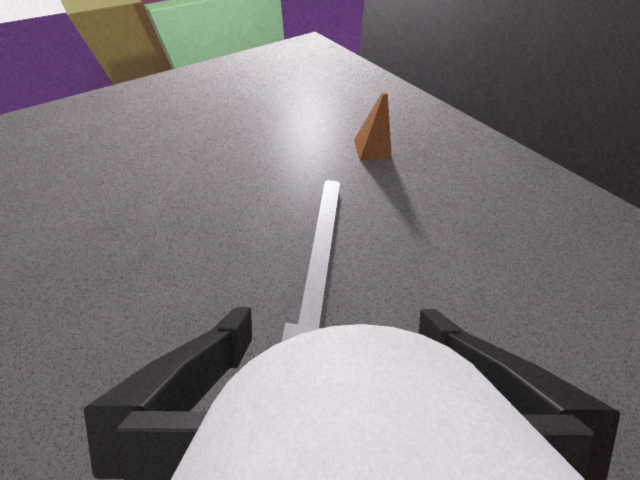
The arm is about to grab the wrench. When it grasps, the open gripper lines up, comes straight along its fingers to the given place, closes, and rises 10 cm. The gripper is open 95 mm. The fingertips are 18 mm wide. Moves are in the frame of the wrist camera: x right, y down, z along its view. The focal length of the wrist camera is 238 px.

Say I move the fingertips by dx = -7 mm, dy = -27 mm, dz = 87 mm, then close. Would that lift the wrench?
No.
